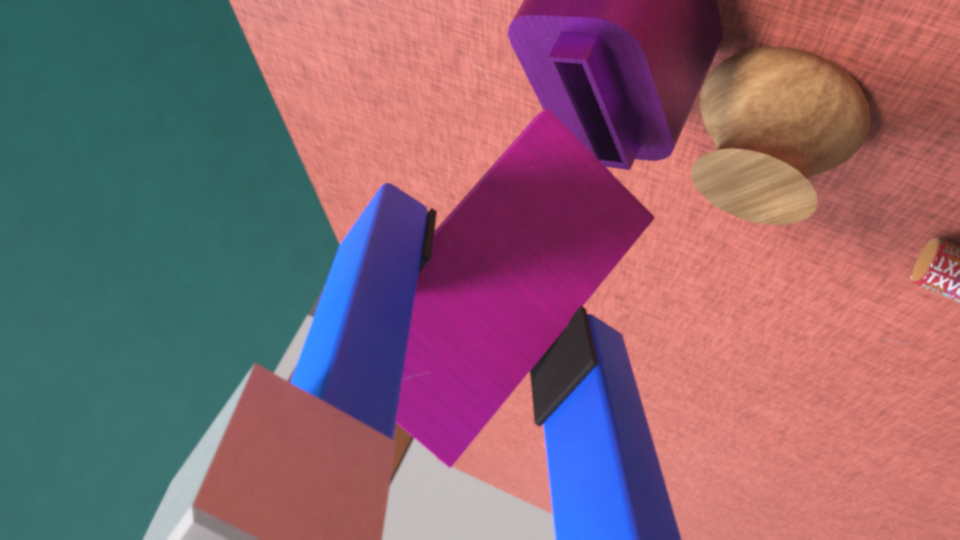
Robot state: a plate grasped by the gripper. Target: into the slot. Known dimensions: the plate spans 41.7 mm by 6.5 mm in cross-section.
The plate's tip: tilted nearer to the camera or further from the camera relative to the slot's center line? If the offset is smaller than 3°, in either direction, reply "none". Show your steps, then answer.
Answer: If it were straight, the plate would be seen about 60° from end-on
It's seen about 68° from end-on
Its tail end leans 68 - 60 = 8° further from the camera, so its tip points nearer to the camera
Final answer: Nearer
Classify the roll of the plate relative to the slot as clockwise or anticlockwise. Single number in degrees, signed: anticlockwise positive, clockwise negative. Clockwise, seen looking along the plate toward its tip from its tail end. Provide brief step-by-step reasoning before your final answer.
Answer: Across its tip, its midline runs from (543,110) to (649,218)
Matched to the slot, that would run from (575,113) to (617,210)
So it's rolled about 39° anticlockwise
Final answer: 39
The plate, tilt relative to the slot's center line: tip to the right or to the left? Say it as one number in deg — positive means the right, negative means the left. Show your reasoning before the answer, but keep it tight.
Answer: Tip at (597,165)
50 mm back along its center line: (478,305)
If it were straight, that would be at (521,324)
The difference has a component of 47.3 px to the left
At about 3.96 px/mm, that's 47.3 / 3.96 = 11.9 mm
Its tail end leans asin(11.9 / 50) = 14° that way, so its tip points to the right
Final answer: 14
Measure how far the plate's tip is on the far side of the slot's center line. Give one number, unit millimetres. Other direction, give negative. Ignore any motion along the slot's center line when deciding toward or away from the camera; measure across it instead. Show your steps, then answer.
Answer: Tip at (597,165), slot at (591,117)
Gap along the axis ≈ 15.9 mm
Pushed straight in, it lands at (619,119)
Its miss has a component of 10.1 px nearer to the camera
Scale that way ≈ 2.0 px/mm
Offset = 10.1 / 2.0 = 5.0 mm
Final answer: -5.0
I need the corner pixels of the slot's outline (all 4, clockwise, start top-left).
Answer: (556,63), (580,65), (622,164), (600,161)
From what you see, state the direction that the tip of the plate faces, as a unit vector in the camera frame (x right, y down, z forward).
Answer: [0.64, -0.74, 0.19]
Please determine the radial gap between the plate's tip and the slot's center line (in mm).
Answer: 8.9
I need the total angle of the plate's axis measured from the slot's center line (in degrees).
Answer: 16
